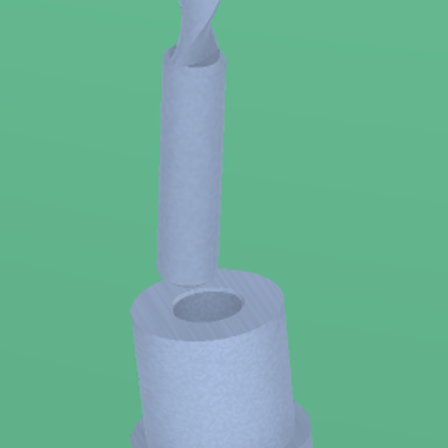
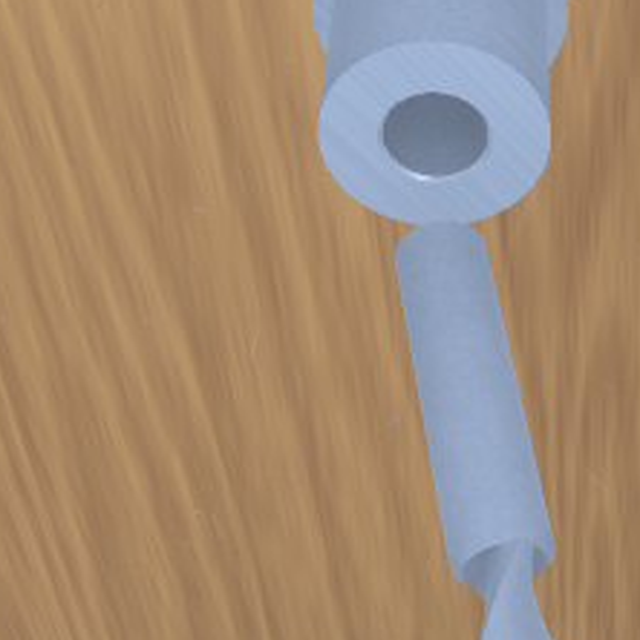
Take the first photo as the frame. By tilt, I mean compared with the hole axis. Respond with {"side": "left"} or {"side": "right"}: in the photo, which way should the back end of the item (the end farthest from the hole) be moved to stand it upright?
{"side": "left"}
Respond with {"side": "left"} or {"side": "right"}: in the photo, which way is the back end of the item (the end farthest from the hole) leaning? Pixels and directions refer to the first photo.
{"side": "right"}
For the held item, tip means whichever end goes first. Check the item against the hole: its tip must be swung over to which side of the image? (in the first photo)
Right
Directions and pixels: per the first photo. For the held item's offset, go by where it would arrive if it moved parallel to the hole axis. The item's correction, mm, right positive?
2.1 mm
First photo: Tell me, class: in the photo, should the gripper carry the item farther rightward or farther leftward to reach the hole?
It should carry it farther rightward.
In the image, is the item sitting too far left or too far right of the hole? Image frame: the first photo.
Left
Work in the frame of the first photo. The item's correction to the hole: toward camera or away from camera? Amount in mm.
Away from camera, 5.3 mm.
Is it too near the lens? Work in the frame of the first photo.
Yes
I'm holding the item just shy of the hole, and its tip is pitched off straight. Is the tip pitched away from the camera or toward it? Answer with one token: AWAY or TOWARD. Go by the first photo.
AWAY
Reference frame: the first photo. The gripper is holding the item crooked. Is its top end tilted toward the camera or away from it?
toward
